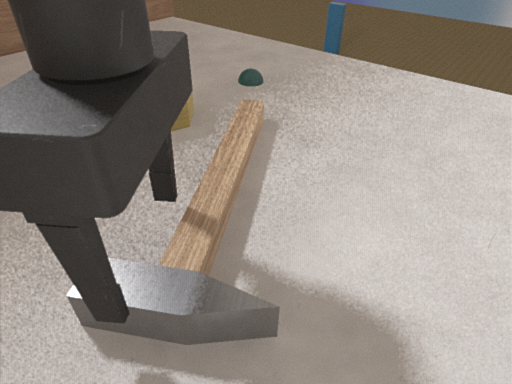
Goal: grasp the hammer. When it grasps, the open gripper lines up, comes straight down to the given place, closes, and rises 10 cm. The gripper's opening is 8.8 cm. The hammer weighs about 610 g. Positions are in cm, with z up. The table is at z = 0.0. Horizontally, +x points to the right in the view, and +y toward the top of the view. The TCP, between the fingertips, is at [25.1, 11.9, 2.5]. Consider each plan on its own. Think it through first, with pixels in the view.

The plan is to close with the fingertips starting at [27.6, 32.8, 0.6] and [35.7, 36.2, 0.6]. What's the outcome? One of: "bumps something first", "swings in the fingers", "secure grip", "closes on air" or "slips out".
Open fingertips: [216, 118] and [288, 106]
Their height above the table: 0.6 cm
Way in: clear.
The fingers overlap it by 1.5 cm from their tips.
They meet a corner or a slope.
That's too steep for friction to hold.
Answer: slips out

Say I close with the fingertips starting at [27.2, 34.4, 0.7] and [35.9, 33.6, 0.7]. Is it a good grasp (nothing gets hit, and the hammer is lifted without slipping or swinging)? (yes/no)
Open fingertips: [213, 111] and [292, 115]
Their height above the table: 0.7 cm
Way in: clear.
The fingers overlap it by 1.4 cm from their tips.
Width at the pads: 2.5 cm
Once gripped, the pads press on it head-on.
Weight: about 610 g
Center of mass: [173, 278], 23.8 cm horizontally from the middle of where it's gripped
That's more twist than the pads can resist.
Answer: no

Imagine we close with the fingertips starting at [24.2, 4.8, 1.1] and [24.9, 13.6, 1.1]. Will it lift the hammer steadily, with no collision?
Open fingertips: [93, 378] and [151, 243]
Their height above the table: 1.1 cm
Way in: clear.
The fingers overlap it by 1.7 cm from their tips.
Width at the pads: 2.9 cm
Once gripped, the pads press on it about 5° from head-on.
Weight: about 610 g
Center of mass: [173, 278], 2.8 cm horizontally from the middle of where it's gripped
The pads can hold that.
Answer: Yes
